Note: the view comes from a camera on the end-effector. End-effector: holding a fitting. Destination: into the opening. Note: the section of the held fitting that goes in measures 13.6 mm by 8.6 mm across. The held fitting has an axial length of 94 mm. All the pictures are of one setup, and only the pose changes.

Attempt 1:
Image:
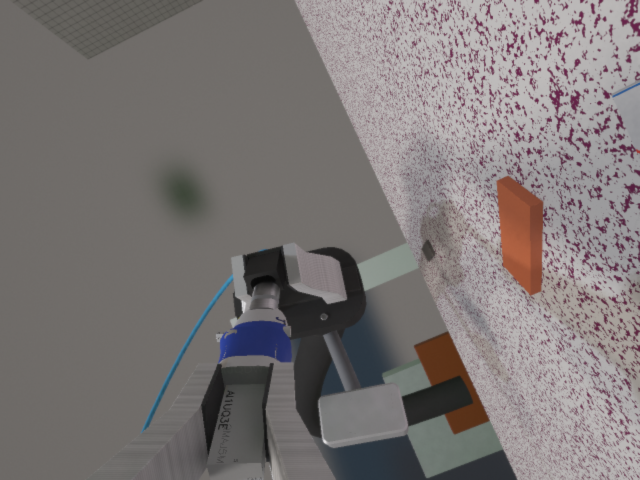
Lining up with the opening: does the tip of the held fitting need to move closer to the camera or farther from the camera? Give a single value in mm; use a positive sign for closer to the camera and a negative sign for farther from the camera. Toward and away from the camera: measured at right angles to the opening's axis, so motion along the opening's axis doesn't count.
0.2
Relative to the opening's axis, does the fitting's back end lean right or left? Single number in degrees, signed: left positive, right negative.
-2
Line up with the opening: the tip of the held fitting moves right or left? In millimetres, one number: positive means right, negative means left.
-2.5
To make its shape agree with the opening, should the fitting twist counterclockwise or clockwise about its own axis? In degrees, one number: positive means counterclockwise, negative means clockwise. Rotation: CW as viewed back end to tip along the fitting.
14
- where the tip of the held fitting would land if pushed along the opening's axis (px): (268, 284)

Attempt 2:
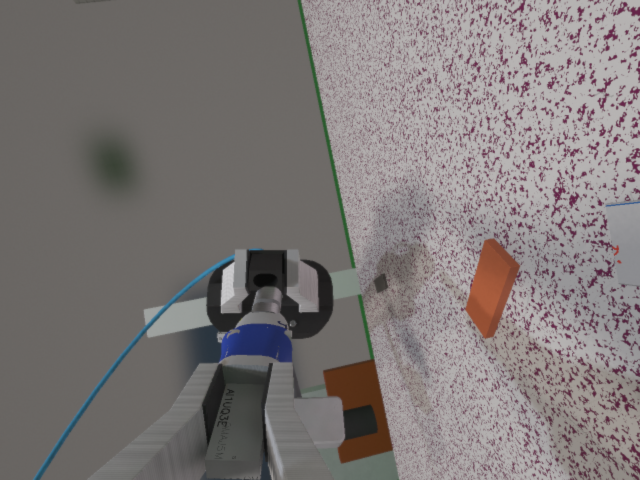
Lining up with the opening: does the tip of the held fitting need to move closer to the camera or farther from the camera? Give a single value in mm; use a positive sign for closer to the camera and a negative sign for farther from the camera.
-1.3
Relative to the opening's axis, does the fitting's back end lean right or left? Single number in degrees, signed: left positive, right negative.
4
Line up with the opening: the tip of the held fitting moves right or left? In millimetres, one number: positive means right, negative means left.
-2.9
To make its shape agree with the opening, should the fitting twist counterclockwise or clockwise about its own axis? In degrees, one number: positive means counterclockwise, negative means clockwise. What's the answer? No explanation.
0
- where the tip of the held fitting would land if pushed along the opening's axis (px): (271, 278)

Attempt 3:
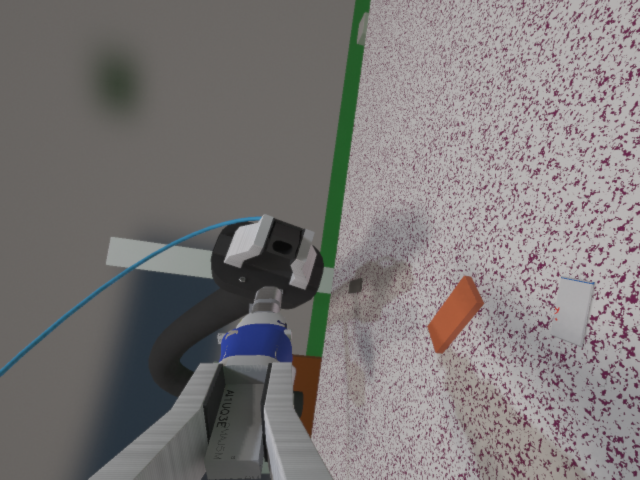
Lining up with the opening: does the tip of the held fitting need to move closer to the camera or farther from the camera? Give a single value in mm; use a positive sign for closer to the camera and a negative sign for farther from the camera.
-0.4
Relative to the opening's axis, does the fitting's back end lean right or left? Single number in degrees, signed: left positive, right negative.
0
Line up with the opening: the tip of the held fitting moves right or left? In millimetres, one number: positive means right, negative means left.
2.1
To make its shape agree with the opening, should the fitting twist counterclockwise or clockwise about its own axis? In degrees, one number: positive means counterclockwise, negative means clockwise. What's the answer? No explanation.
-22
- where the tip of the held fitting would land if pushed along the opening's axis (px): (279, 246)

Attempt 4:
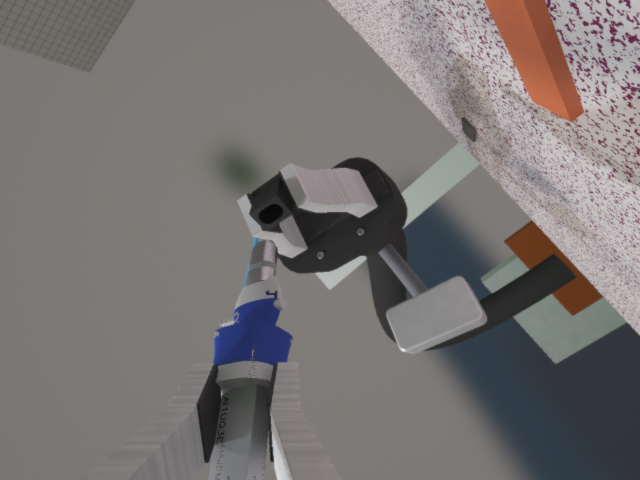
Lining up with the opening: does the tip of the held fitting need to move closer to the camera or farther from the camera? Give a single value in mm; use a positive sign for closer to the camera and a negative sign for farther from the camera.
6.5
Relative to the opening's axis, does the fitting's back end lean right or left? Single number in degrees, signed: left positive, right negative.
-4
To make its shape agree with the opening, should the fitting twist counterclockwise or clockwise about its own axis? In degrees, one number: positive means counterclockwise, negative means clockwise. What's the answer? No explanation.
5
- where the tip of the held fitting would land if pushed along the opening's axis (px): (269, 224)

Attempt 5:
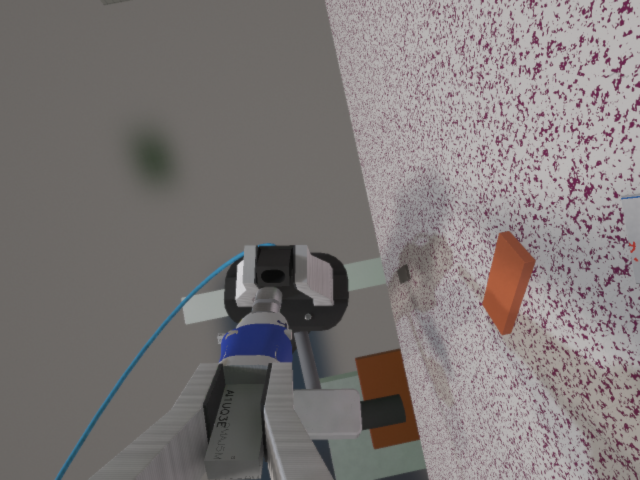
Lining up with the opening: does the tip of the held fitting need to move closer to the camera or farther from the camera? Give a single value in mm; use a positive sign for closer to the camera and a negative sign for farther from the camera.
0.0
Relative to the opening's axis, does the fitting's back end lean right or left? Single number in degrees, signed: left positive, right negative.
0
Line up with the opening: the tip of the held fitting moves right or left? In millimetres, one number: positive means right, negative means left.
0.0
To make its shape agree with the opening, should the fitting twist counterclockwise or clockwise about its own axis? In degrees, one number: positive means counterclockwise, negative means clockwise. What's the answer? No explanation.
0
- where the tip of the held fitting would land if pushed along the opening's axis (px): (273, 276)

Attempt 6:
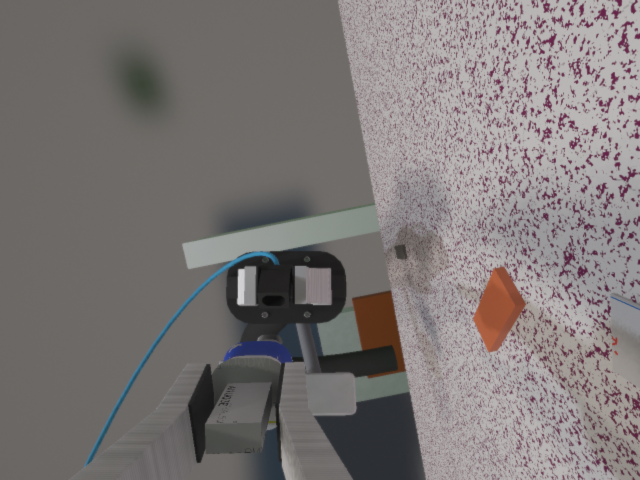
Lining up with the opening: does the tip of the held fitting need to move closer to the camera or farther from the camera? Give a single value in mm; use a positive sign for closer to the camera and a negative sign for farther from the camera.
5.8
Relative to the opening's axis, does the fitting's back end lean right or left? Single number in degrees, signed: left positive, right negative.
4
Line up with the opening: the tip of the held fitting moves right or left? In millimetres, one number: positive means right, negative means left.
-1.1
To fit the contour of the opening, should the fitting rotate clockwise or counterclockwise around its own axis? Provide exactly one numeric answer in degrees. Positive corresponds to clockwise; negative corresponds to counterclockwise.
0
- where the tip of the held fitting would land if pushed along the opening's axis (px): (274, 307)

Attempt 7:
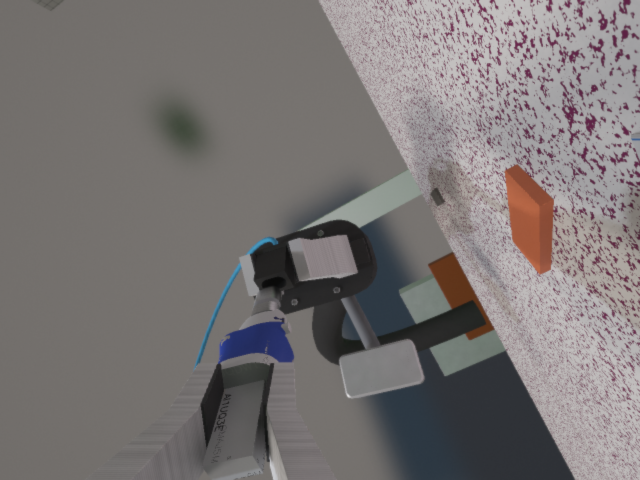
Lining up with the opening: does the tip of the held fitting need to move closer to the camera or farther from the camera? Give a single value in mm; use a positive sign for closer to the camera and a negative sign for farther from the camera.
0.5
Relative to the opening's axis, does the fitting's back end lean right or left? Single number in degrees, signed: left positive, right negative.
3
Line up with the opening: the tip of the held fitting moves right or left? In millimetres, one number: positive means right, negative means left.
1.7
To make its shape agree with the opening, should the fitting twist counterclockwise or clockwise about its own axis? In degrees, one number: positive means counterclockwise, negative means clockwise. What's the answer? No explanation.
3
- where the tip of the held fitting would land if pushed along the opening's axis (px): (270, 284)

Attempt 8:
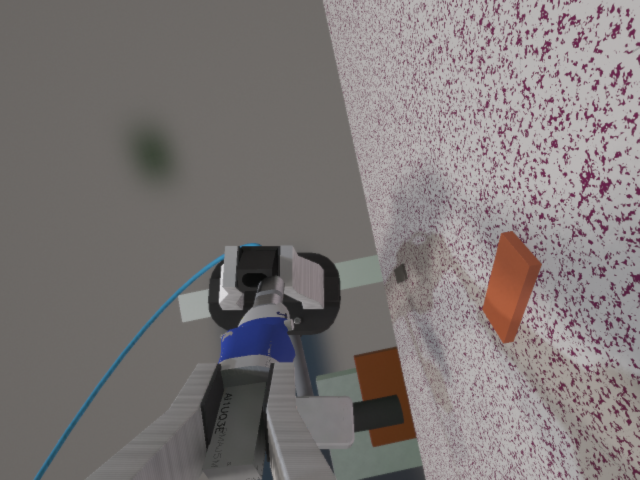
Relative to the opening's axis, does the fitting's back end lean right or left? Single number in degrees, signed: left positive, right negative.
0
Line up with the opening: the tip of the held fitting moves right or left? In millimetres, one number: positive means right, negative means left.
-8.9
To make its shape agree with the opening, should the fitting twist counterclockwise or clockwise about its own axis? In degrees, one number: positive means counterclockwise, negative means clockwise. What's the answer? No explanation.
-13
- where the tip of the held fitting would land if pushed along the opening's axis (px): (272, 280)
